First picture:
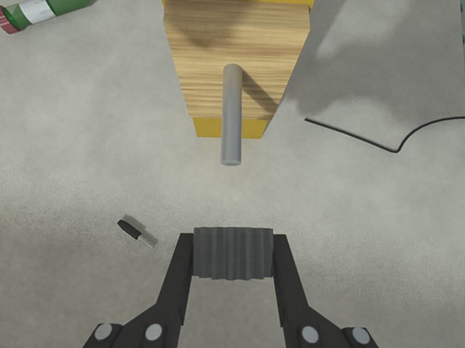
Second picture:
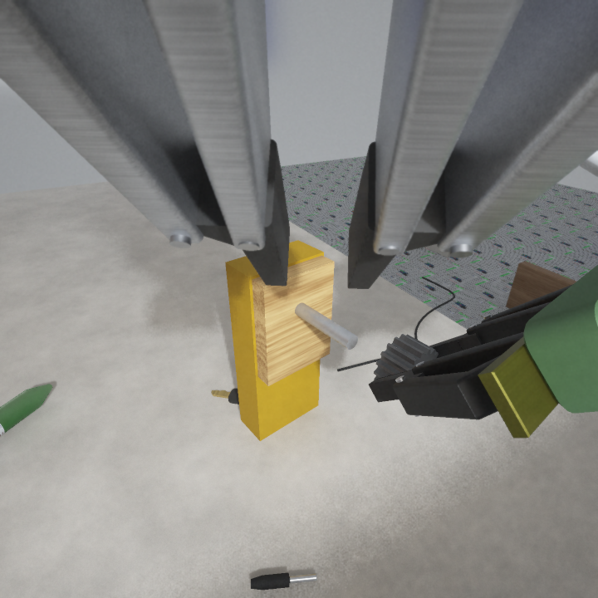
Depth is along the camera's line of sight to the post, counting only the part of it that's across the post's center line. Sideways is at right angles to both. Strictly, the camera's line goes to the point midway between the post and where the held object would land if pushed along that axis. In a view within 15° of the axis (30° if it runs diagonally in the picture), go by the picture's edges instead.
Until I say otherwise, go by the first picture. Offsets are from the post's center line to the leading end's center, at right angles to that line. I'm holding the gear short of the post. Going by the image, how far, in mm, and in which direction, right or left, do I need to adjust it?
2 mm, left
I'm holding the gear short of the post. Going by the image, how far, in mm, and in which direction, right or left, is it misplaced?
2 mm, right
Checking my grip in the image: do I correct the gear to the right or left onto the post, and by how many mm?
Left, 2 mm
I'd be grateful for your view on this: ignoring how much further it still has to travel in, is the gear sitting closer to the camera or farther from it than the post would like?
closer
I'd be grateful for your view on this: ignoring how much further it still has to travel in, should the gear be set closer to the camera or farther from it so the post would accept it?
farther
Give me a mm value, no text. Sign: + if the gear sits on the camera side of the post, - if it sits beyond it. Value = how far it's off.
4
